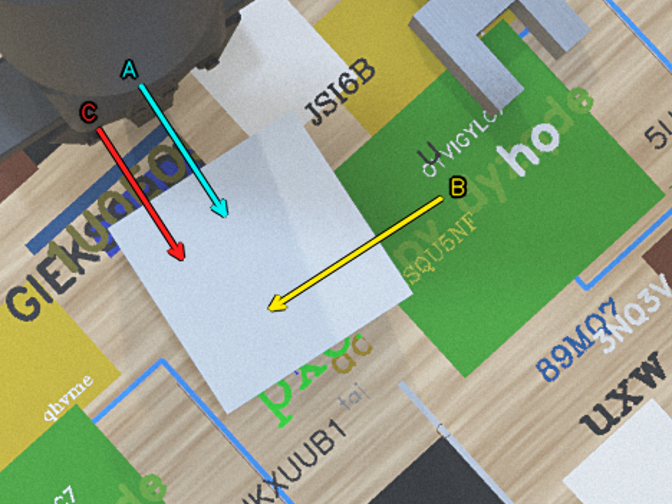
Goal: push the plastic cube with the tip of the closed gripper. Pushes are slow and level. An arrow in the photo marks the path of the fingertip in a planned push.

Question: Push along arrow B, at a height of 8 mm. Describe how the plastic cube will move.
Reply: It slides, and turns clockwise by about 25° (seen from above).
